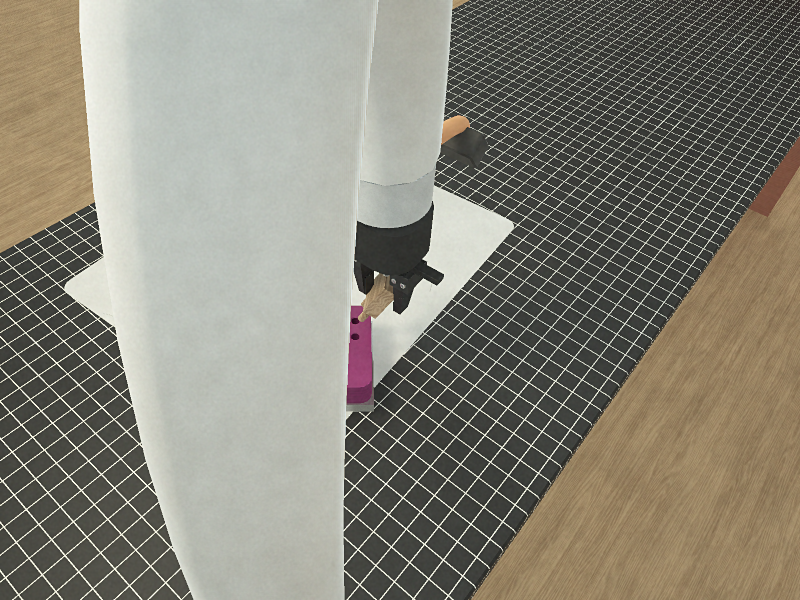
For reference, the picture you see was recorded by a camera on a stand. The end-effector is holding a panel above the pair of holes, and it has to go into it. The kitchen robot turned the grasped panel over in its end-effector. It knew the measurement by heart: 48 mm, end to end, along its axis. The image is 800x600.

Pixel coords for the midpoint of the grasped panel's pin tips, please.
(362, 312)
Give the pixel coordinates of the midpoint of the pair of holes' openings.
(355, 328)
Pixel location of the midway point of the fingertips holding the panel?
(383, 299)
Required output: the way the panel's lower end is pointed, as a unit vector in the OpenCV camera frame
[-0.55, 0.58, 0.60]
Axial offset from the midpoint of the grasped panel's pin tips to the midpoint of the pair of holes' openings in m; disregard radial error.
0.011 m
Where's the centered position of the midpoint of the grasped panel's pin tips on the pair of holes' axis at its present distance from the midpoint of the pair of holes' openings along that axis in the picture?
(355, 320)
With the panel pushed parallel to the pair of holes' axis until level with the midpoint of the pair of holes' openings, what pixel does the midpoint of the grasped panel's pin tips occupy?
(362, 320)
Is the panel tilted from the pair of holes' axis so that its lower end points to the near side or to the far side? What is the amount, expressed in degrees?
Near side, 0.7 degrees
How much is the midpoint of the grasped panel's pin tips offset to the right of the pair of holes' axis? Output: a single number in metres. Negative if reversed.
0.006
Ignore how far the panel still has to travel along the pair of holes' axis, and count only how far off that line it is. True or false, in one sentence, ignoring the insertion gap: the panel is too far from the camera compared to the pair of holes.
True, it is too far from the camera.
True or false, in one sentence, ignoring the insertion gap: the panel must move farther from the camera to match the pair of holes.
False, it must not move farther from the camera.
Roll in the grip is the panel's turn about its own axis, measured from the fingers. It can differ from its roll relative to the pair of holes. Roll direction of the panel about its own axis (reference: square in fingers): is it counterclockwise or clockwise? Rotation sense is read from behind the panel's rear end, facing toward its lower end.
Counterclockwise
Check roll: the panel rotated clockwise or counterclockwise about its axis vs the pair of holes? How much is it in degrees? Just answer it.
Clockwise, 10.5 degrees
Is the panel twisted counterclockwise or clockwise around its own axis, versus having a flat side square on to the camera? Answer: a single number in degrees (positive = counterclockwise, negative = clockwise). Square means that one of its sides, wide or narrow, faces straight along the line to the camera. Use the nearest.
20.4
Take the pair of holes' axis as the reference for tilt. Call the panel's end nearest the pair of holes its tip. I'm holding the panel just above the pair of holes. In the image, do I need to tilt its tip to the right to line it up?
Yes
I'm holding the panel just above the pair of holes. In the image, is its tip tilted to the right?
No
